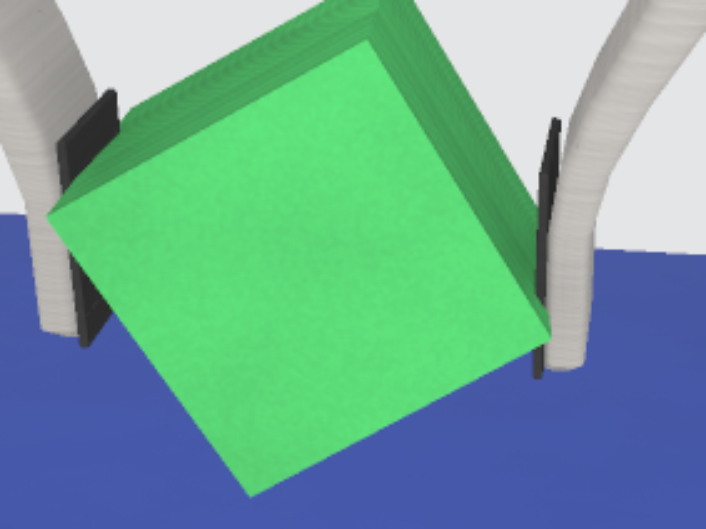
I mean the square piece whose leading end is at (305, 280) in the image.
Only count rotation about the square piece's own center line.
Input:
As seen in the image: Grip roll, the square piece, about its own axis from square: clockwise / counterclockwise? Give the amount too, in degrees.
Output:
31° counterclockwise
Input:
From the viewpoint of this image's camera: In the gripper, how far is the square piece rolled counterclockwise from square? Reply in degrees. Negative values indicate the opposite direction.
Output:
+31
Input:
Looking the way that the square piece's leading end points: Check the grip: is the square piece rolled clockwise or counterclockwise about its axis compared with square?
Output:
clockwise
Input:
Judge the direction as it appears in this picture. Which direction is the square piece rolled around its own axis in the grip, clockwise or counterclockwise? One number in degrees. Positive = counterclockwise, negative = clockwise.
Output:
+31
